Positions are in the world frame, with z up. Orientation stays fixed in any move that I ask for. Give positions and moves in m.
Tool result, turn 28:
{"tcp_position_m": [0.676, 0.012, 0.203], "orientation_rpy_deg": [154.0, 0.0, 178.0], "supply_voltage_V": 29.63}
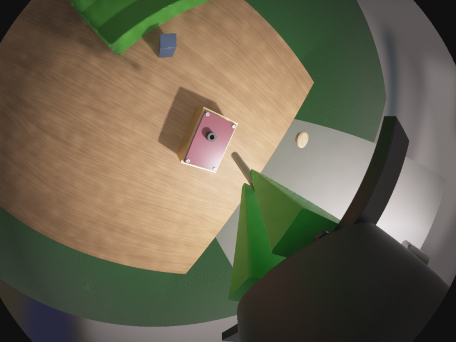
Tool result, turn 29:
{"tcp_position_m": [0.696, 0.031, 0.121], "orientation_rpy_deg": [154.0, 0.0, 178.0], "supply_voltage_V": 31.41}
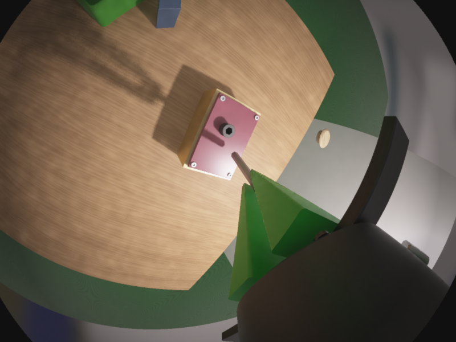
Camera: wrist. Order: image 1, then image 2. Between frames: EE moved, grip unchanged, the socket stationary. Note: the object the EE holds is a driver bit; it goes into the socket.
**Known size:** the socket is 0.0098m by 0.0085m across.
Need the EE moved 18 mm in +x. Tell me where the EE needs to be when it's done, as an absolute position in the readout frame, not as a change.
[0.714, 0.031, 0.121]
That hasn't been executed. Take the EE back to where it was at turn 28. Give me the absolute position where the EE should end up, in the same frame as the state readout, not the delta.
[0.676, 0.012, 0.203]
